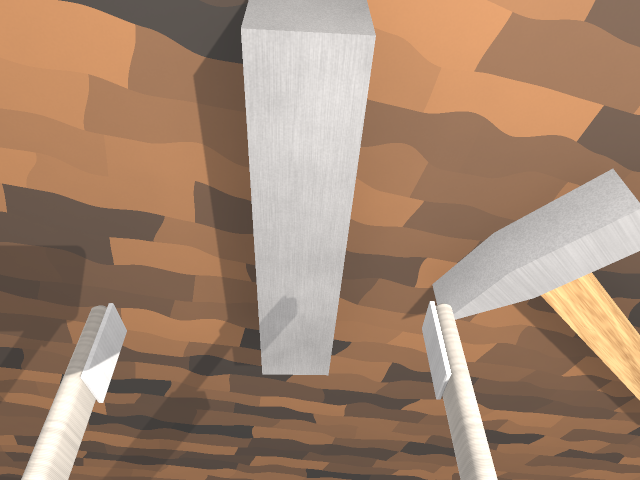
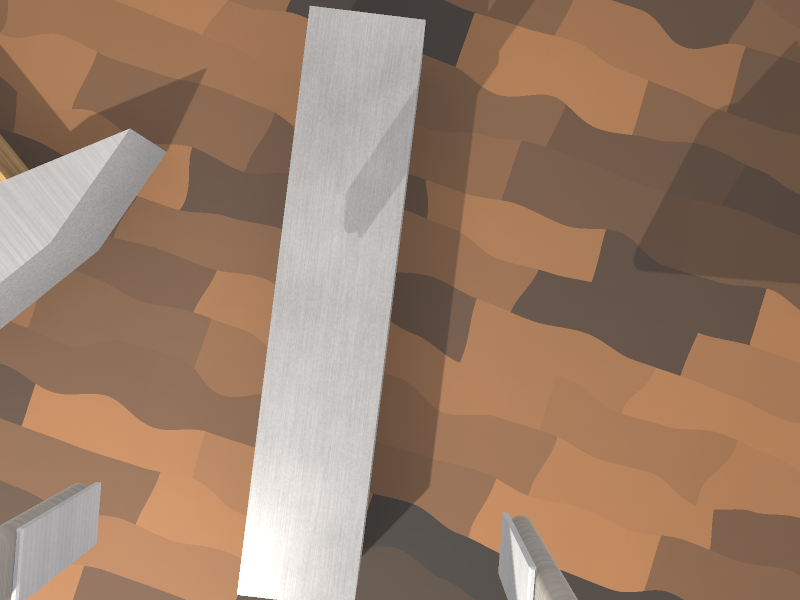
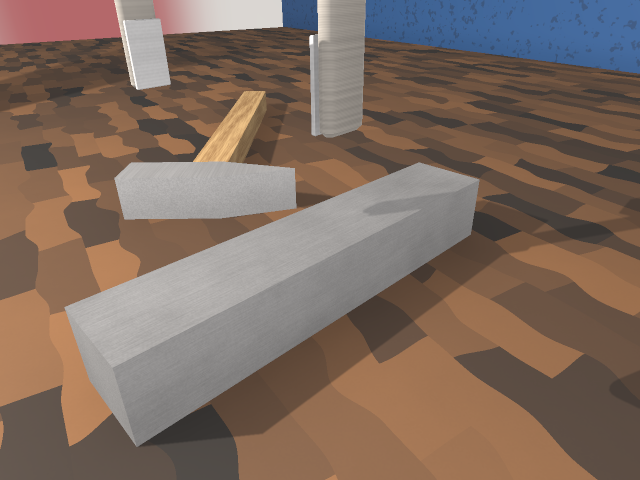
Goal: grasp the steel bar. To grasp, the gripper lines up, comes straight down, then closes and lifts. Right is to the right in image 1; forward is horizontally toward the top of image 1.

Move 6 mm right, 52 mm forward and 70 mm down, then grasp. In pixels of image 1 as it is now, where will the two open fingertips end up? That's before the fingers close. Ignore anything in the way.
(159, 8) and (433, 9)

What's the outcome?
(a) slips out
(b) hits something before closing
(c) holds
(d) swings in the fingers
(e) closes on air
d
